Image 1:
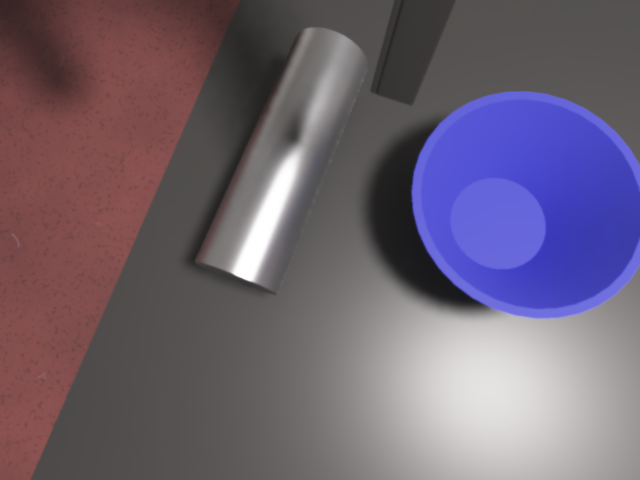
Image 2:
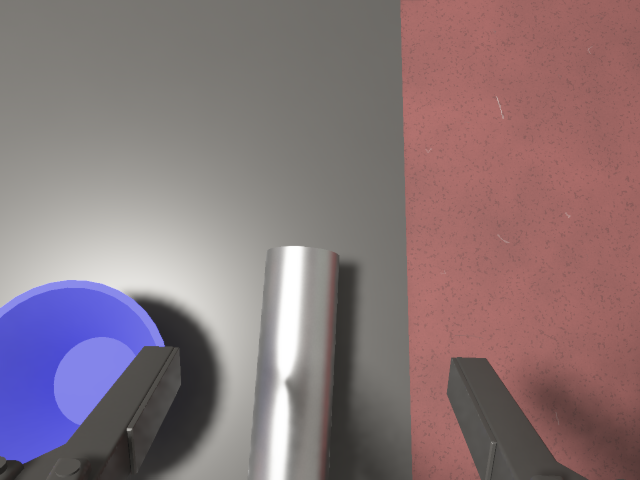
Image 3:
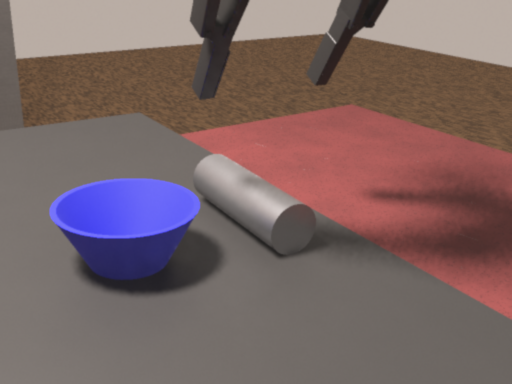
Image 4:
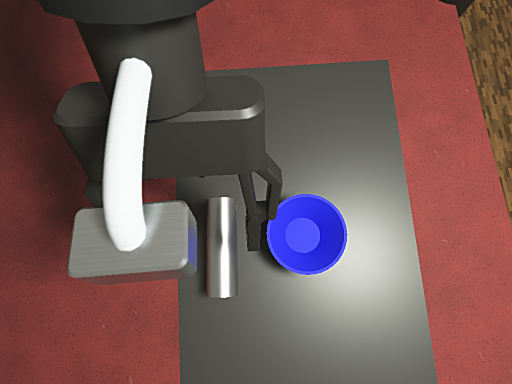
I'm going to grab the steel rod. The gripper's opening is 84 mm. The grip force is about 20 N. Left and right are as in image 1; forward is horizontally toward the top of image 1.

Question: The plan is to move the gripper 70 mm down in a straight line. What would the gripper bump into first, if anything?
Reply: Nothing
